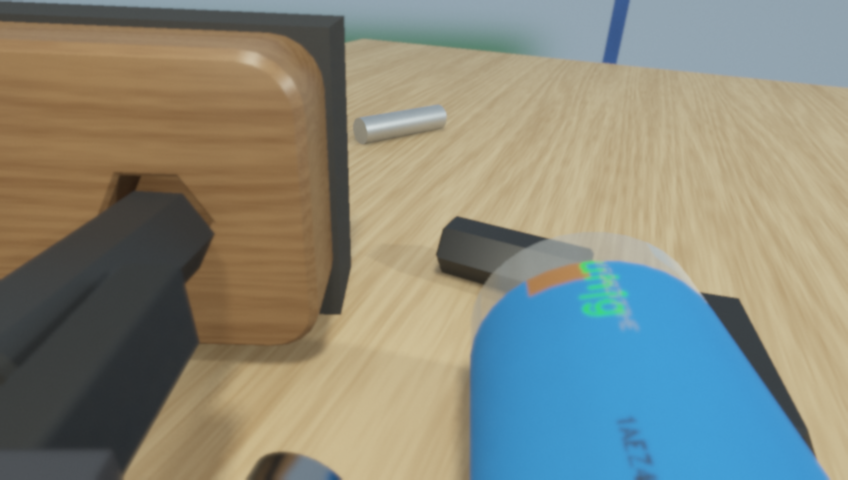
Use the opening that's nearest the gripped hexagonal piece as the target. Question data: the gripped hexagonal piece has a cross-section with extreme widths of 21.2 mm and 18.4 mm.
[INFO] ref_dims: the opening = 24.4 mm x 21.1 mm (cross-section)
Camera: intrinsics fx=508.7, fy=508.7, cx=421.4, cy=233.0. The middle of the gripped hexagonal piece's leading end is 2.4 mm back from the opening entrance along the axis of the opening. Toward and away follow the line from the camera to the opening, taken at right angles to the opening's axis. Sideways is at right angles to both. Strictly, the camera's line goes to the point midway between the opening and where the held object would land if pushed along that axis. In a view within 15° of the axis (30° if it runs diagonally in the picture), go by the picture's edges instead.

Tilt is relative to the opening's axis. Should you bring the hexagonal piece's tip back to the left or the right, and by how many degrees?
The left, 4°
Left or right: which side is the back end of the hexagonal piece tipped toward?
Left
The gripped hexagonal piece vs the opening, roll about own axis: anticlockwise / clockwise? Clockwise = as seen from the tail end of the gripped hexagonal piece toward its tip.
anticlockwise
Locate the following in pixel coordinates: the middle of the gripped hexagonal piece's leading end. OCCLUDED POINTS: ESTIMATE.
[171, 228]
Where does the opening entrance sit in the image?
[156, 221]
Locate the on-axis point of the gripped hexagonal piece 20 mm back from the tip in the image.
[113, 277]
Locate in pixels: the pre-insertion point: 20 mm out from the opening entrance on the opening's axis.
[108, 269]
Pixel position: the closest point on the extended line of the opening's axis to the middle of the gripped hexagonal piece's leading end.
[151, 226]
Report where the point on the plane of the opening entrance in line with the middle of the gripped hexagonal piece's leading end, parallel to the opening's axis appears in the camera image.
[175, 223]
